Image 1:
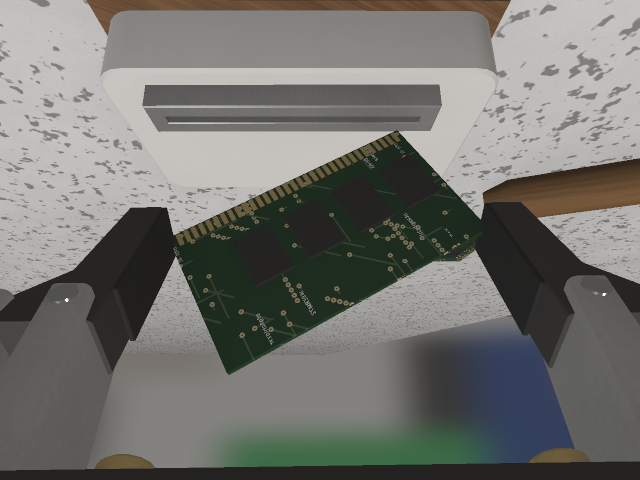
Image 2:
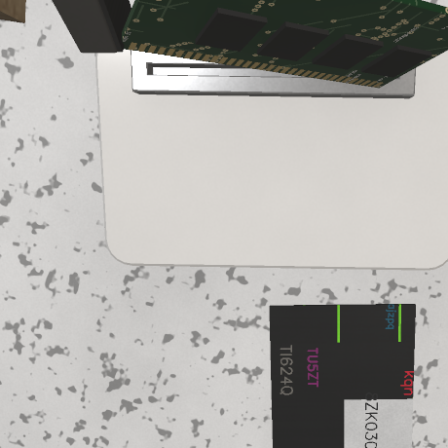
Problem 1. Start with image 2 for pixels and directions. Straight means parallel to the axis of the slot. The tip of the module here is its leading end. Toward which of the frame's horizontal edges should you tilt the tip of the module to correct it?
Toward the top edge
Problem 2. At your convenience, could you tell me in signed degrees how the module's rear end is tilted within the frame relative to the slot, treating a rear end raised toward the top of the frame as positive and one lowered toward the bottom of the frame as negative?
+12°
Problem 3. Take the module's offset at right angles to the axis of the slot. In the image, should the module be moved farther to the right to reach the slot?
Yes
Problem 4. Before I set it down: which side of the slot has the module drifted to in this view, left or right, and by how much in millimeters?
Left, 1.1 millimeters
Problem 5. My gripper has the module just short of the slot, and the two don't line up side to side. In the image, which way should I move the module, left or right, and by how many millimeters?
Right, 1.1 mm
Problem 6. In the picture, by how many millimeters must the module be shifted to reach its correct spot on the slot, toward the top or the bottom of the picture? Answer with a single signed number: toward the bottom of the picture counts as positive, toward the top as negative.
-2.2 mm
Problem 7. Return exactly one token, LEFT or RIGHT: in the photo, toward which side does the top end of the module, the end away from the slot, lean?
RIGHT
